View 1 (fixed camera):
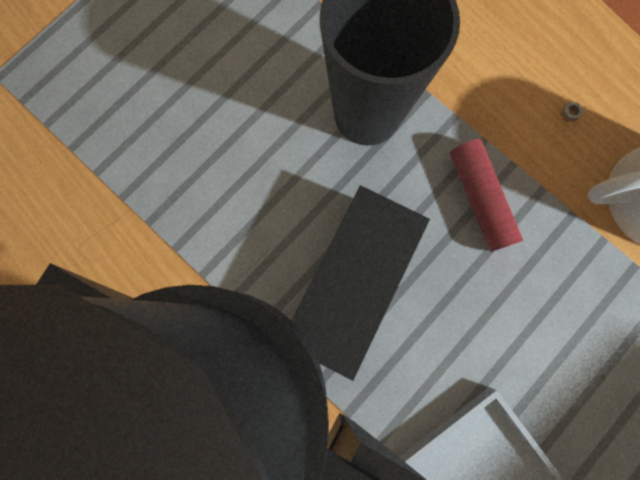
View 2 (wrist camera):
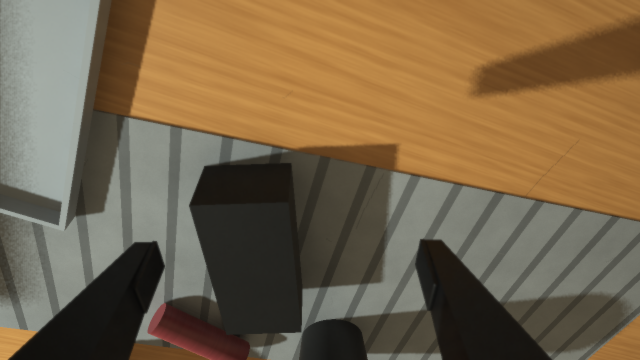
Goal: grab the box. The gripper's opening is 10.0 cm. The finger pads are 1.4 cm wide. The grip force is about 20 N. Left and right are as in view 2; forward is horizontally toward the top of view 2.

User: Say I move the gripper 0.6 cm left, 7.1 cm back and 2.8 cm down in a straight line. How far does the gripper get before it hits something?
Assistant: All the way
